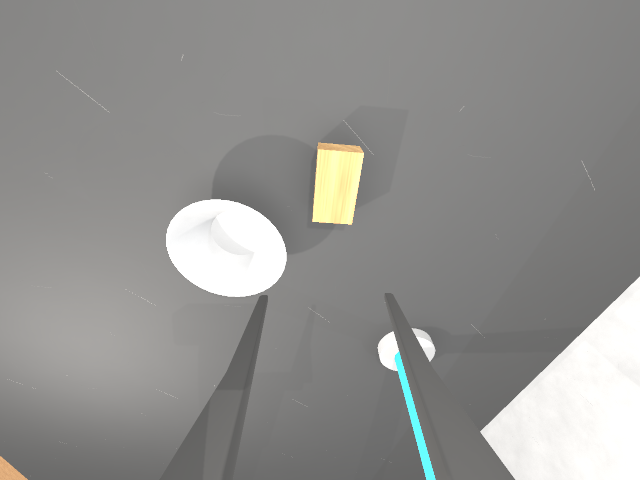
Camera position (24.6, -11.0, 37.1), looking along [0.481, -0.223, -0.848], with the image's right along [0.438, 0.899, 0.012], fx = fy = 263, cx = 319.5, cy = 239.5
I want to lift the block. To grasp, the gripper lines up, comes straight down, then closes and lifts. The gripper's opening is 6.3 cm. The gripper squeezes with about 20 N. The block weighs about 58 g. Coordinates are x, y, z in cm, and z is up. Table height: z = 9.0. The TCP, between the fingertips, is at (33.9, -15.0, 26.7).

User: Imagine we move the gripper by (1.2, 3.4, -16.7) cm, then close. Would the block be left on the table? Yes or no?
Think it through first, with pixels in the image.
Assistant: Open fingertips: (325, 183) and (383, 182)
Their height above the table: 1.0 cm
Way in: a finger hits the block at (322, 190).
Answer: Yes

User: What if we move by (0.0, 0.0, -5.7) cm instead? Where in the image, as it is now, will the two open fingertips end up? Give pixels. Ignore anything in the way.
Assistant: (280, 241) and (367, 239)

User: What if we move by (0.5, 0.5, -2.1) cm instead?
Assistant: (284, 275) and (387, 273)

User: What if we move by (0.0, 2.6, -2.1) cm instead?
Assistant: (312, 256) and (419, 255)

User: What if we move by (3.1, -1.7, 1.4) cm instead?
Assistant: (268, 361) and (379, 359)
